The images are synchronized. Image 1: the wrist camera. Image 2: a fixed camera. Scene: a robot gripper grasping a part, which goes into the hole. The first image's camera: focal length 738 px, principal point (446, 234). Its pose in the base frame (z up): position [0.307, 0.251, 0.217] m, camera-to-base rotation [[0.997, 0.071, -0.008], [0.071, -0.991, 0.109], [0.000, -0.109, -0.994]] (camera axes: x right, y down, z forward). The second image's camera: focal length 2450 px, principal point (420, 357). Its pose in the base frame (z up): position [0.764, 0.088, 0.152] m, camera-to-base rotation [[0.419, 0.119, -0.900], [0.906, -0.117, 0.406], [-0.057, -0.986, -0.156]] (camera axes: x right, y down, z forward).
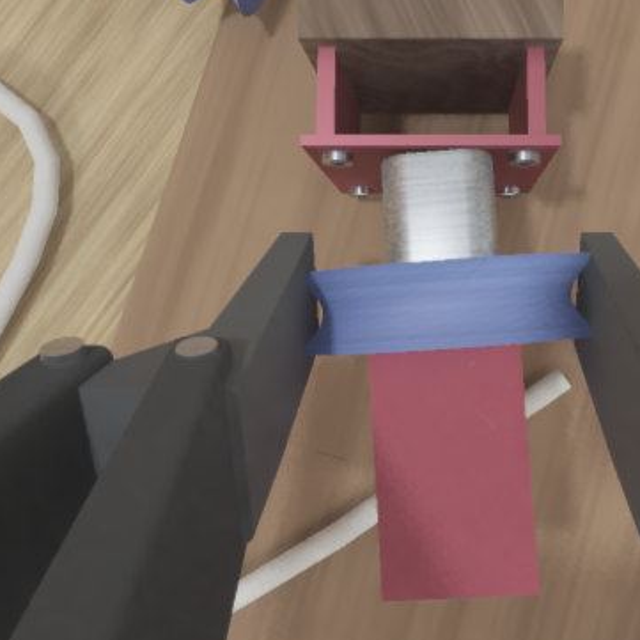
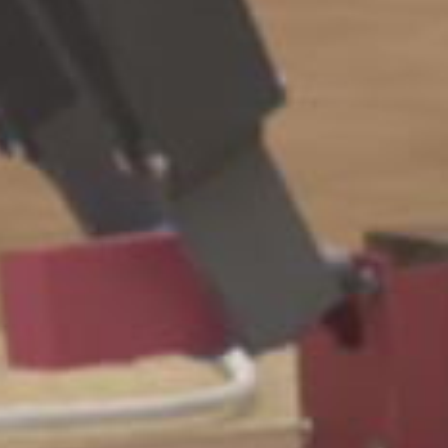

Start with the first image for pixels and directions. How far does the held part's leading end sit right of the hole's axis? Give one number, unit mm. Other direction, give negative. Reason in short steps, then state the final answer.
Tip at (436, 157), hole at (442, 166)
Gap along the axis ≈ 0.8 mm
Pushed straight in, it lands at (436, 153)
Its miss has a component of 6.4 px left
Scale that way ≈ 5.58 px/mm
Offset = 6.4 / 5.58 = 1.1 mm
So: -1.1
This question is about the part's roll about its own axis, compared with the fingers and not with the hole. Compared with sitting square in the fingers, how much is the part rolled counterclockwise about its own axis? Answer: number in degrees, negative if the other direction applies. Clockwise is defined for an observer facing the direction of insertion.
4
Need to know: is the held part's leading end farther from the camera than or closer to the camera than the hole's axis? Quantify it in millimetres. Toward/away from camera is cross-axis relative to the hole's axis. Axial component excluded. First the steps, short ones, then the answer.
The first image: tip at (436, 157), hole at (442, 166)
The second image: tip at (332, 269), hole at (341, 324)
Let g be the gap along the axis, d the offset away from the first image's camera, and s the offset to the right in the first image
s ≈ -1.1 mm
In the first image it looks -1.5 mm out along the axis: 0.98 g + 0.2 d = -1.5
In the second image it looks -11.3 mm across the axis (down is positive): 0.99 d + 0.17 s = -11.3
Solving: g = 0.8 mm, d = -11.2 mm
So: Closer, 11.2 mm
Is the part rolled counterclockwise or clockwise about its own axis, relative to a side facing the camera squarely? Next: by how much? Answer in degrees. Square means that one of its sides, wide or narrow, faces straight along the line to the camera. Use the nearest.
Counterclockwise, 4°
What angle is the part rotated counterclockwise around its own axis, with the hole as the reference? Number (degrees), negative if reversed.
4
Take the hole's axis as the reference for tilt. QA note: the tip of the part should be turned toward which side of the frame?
Right
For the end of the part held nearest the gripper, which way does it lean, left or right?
right
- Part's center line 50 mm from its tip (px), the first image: (456, 456)
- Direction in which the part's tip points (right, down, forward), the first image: [-0.07, -0.99, 0.11]
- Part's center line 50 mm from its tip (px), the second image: (110, 299)
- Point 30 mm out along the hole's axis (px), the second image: (207, 342)
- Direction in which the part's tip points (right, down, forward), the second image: [0.84, -0.13, 0.53]
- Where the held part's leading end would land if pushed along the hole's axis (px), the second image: (335, 269)
